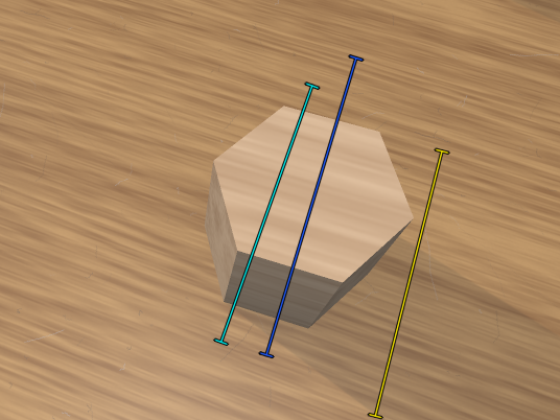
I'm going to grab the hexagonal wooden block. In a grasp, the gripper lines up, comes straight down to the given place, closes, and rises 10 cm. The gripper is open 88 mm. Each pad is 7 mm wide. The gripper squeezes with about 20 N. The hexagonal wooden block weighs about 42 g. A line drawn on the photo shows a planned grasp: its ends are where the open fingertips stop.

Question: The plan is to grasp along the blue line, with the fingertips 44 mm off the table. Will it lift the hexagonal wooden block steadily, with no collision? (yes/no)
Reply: no
